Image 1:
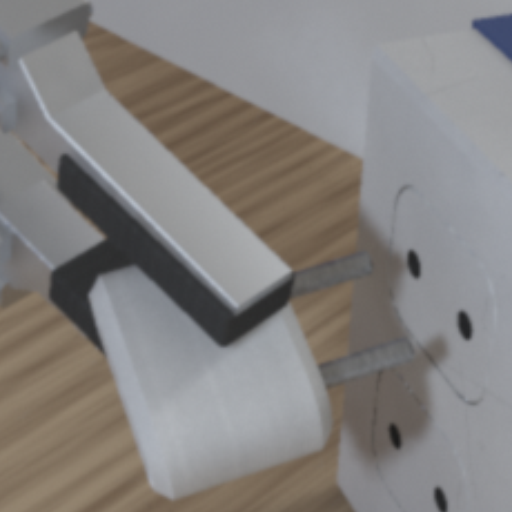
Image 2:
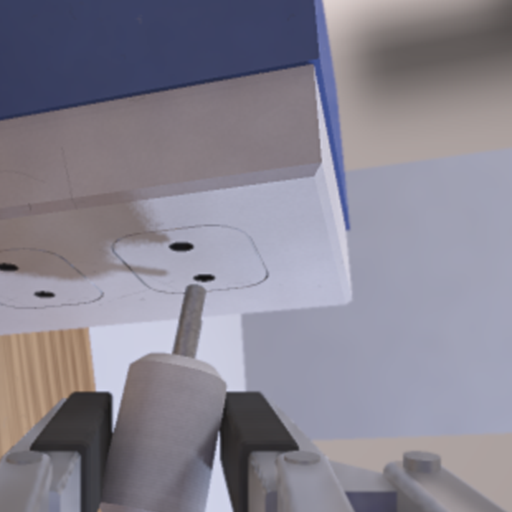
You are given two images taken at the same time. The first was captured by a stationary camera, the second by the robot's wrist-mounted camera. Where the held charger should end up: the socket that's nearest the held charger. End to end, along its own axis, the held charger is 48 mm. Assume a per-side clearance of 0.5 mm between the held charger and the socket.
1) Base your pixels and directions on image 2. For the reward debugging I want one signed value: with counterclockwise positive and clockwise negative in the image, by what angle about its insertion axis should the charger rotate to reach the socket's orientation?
17°
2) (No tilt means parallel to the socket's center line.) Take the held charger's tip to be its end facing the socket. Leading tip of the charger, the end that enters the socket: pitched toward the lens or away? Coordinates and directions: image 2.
Away
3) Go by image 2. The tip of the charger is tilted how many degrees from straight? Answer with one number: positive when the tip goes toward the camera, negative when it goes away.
-2°
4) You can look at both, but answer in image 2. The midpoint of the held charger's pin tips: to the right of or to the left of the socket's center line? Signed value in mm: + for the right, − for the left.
0
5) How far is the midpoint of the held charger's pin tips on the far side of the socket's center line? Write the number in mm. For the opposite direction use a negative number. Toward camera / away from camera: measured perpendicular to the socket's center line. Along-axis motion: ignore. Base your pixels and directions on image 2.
0
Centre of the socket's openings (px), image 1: x=438, y=294
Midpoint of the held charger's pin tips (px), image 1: x=389, y=303
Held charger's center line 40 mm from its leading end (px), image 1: x=166, y=375
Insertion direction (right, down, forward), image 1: [0.90, -0.19, 0.40]
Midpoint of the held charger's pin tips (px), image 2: x=194, y=303
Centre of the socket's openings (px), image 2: x=193, y=263
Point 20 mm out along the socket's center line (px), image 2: x=194, y=350
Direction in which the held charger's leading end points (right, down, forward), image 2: [0.20, -0.90, 0.40]
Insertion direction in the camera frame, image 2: [0.01, -0.93, 0.38]
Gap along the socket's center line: 10 mm
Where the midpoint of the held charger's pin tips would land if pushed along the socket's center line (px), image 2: x=194, y=263
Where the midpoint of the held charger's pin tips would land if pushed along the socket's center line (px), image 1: x=438, y=292
